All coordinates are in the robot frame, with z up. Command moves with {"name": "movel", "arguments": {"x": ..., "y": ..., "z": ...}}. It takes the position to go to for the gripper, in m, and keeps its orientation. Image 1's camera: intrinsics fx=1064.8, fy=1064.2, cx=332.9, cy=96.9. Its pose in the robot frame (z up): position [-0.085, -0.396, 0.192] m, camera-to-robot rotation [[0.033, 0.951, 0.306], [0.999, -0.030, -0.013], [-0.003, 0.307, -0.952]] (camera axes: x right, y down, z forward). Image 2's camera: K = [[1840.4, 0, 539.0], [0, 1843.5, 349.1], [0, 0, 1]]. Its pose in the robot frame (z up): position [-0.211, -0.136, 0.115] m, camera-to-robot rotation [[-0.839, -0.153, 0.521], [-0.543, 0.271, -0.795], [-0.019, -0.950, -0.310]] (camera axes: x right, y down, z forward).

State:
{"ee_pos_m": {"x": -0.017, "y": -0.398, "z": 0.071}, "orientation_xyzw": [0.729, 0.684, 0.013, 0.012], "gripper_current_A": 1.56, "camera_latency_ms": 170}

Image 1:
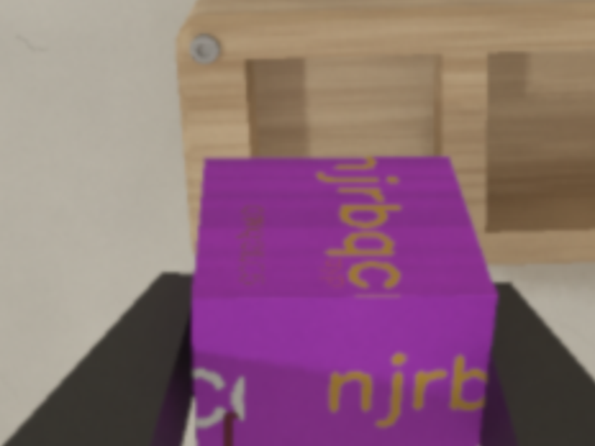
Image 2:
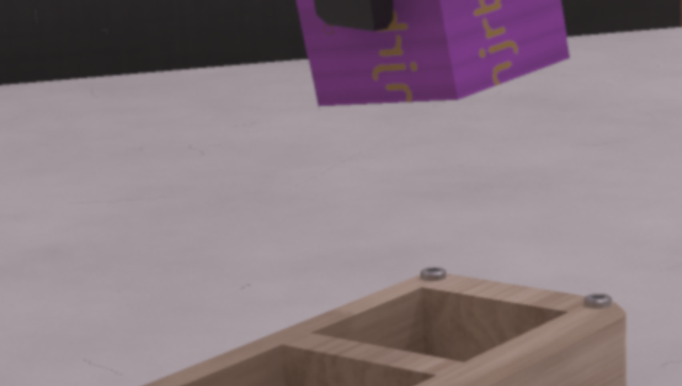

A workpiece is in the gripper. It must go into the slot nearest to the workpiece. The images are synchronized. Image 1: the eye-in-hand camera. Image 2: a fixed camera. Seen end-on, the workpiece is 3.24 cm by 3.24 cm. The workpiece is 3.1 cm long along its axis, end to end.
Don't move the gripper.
{"name": "movel", "arguments": {"x": -0.017, "y": -0.398, "z": 0.071}}
